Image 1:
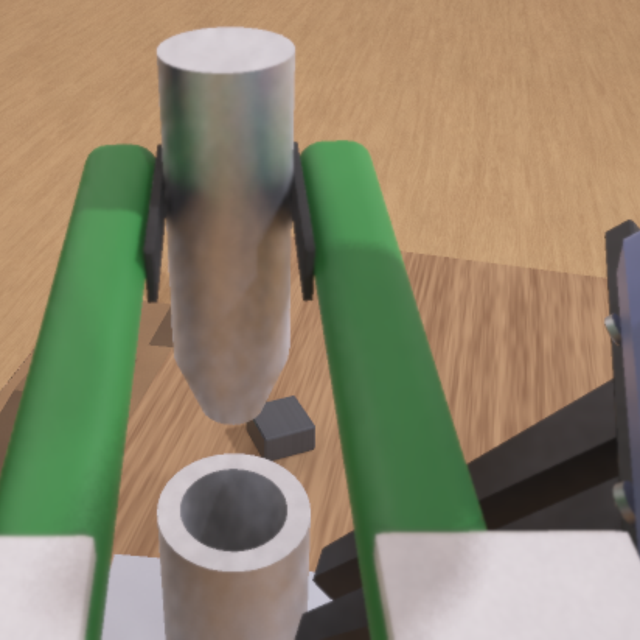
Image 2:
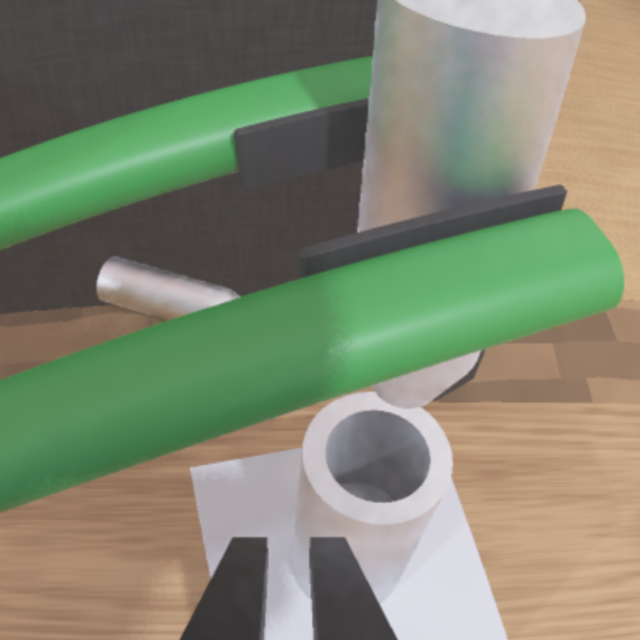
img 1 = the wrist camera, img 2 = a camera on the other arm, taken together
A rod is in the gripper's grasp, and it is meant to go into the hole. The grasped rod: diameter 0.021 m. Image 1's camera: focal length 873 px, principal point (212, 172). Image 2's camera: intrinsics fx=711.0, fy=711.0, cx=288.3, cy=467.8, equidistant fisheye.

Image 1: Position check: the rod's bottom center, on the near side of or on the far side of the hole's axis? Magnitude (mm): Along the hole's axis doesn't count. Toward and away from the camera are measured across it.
far side, 0.9 mm

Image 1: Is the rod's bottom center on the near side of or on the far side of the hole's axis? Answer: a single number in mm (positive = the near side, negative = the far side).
-0.9

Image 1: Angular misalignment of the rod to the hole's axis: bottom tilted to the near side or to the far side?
far side

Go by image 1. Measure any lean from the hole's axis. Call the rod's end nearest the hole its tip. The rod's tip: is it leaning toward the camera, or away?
away
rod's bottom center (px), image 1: (232, 402)
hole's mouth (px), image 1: (233, 508)
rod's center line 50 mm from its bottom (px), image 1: (227, 164)
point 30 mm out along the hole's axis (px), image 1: (231, 386)
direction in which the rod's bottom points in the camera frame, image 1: [0.02, 0.89, 0.46]
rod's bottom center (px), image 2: (404, 379)
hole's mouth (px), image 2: (378, 454)
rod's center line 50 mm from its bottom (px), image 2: (456, 138)
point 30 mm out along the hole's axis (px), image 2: (404, 365)
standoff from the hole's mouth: 25.6 mm
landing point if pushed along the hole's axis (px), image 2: (382, 453)
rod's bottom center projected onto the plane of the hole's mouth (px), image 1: (233, 504)
